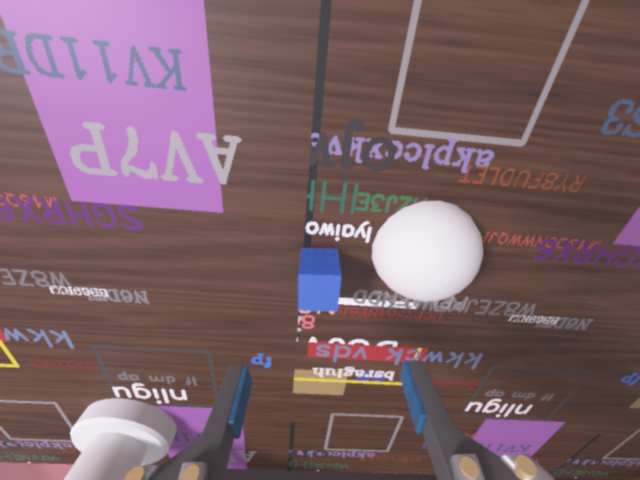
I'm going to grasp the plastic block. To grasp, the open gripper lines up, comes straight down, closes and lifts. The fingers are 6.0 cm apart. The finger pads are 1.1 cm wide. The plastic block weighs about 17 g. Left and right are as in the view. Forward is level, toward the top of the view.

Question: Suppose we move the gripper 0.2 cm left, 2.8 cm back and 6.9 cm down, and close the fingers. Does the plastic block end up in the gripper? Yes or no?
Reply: No
